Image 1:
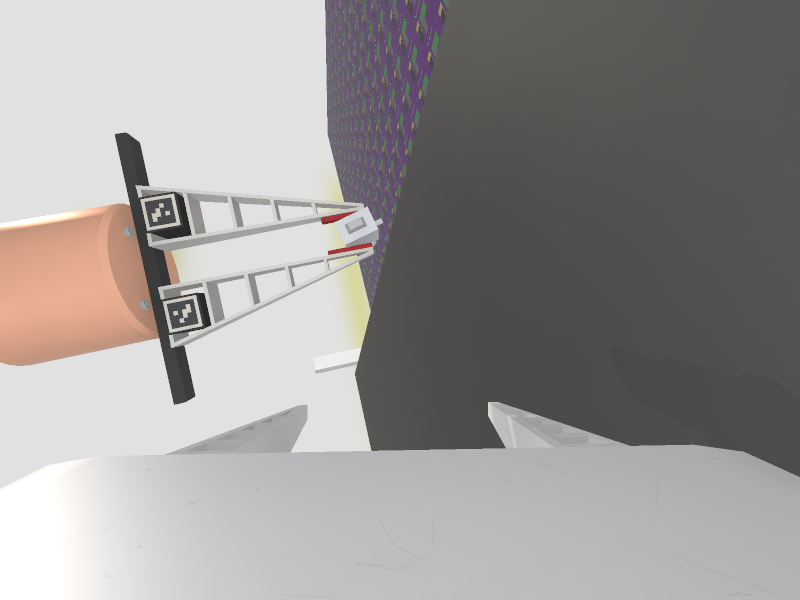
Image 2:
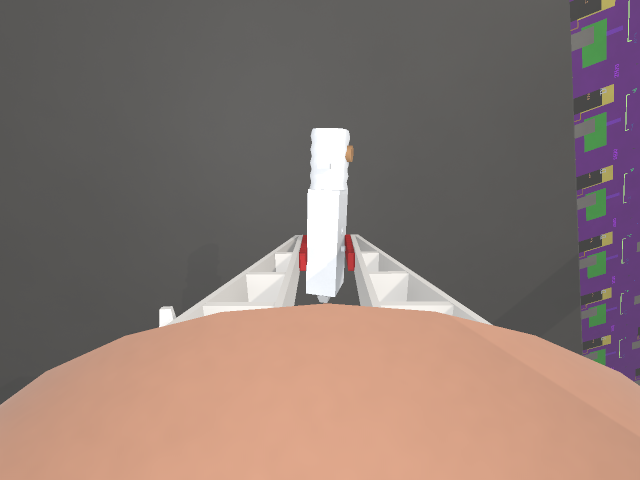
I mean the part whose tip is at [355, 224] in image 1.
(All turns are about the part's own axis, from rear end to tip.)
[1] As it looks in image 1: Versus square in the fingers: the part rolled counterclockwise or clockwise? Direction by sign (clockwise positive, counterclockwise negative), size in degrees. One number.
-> -13.8
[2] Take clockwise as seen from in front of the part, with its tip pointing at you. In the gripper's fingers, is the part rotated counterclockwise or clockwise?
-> Counterclockwise
